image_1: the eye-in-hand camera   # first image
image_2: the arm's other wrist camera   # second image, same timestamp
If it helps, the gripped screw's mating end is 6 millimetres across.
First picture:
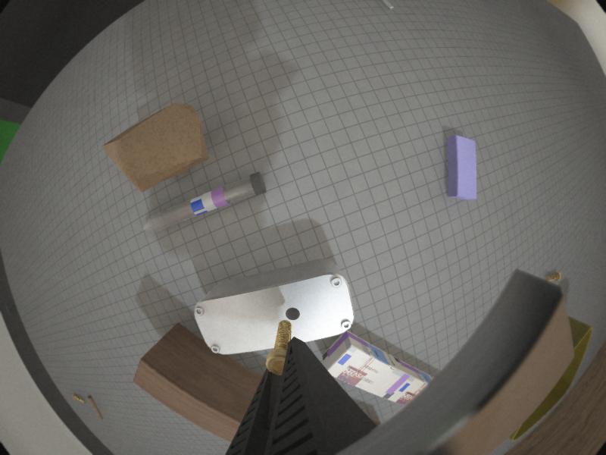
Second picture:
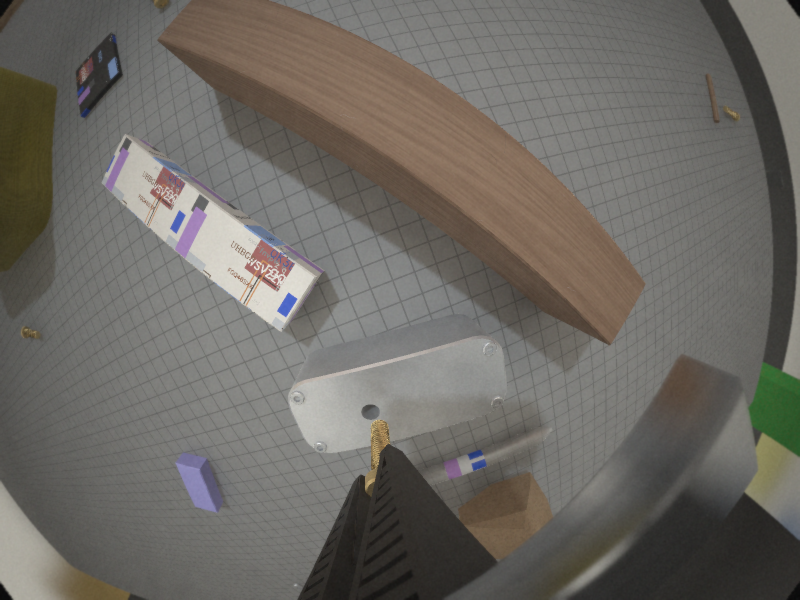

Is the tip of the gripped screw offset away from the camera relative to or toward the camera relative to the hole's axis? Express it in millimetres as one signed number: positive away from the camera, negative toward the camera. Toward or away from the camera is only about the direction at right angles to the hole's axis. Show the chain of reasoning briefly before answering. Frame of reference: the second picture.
The second picture: tip at (379, 426), hole at (370, 412)
The first picture: tip at (285, 325), hole at (292, 314)
Let g be the gap along the axis, d the offset away from the second picture's camera, and s the offset to the right in the second picture
s ≈ 2.9 mm
In the second picture it looks 4.8 mm out along the axis: 0.55 g + 0.84 d - 0.02 s = 4.8
In the first picture it looks 5.4 mm out along the axis: 0.44 g - 0.89 d + 0.07 s = 5.4
Solving: g = 10.1 mm, d = -0.8 mm
Answer: -0.8
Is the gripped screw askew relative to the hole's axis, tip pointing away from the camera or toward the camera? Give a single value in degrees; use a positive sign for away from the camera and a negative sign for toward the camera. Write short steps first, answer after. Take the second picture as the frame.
If it were straight, the gripped screw would be seen about 36° from end-on
It's seen about 36° from end-on
Its rear end leans 36 - 36 = 0°
Answer: 0
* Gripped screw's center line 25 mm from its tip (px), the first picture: (280, 359)
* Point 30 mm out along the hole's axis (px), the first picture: (289, 349)
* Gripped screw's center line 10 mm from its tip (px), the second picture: (380, 445)
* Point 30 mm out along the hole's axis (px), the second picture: (371, 469)
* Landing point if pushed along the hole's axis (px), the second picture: (378, 410)
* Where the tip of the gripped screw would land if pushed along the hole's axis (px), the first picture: (286, 315)
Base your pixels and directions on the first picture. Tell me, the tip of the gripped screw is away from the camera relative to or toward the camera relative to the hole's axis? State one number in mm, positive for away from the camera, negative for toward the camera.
1.1
